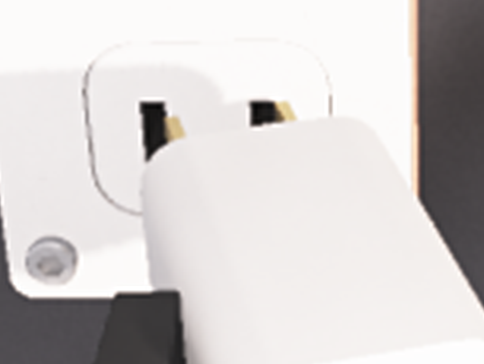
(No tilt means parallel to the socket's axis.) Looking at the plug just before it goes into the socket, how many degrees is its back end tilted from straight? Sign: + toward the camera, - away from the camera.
+3.0°

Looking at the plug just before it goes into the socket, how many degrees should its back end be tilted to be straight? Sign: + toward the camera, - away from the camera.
-3.0°

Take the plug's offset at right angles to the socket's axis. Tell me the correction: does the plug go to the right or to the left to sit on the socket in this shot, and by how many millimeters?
To the left, 2.1 millimeters

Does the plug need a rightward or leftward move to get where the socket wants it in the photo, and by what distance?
Leftward, 2.1 mm

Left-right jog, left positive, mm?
2.1 mm

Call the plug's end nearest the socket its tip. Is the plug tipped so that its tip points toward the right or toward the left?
Its tip points toward the left.

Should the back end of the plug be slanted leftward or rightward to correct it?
It should be slanted leftward.

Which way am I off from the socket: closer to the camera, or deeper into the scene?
Closer to the camera.
